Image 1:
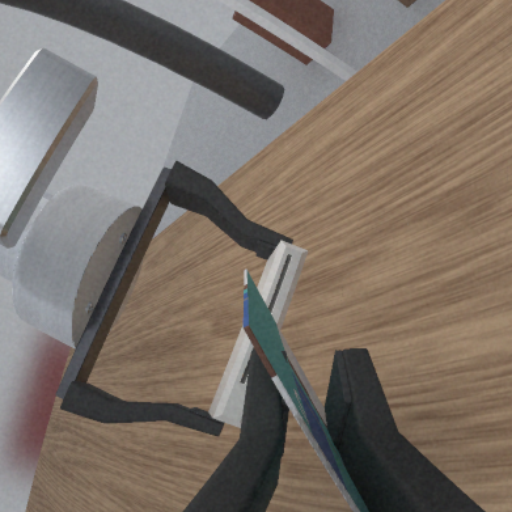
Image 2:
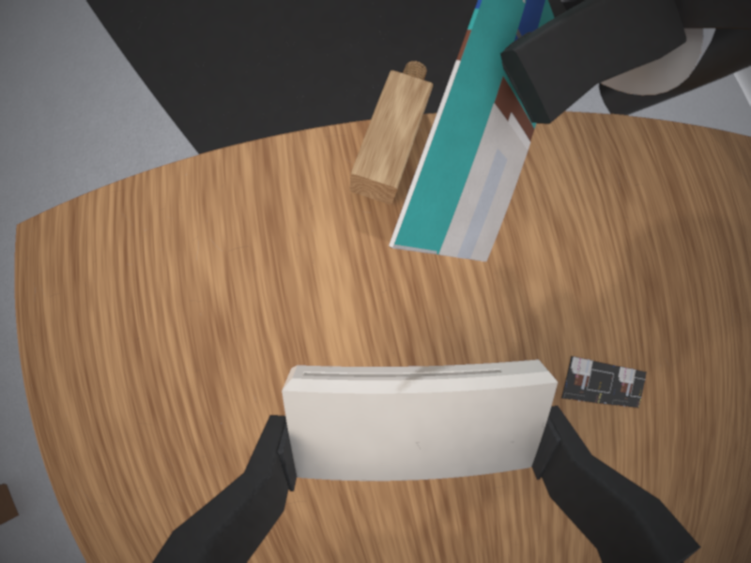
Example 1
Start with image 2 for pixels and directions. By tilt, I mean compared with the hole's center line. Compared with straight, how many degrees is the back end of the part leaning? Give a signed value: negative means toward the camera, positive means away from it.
+3.6°

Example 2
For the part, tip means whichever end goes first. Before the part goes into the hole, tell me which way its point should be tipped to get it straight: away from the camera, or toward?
Away

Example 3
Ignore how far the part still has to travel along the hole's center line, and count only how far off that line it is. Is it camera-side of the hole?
No.

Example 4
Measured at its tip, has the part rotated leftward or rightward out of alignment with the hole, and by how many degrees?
Leftward, 19.1°

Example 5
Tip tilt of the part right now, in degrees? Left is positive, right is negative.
+19.1°

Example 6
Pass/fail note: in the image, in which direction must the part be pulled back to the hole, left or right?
Left

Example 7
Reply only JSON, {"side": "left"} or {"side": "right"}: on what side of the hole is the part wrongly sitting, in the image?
{"side": "right"}
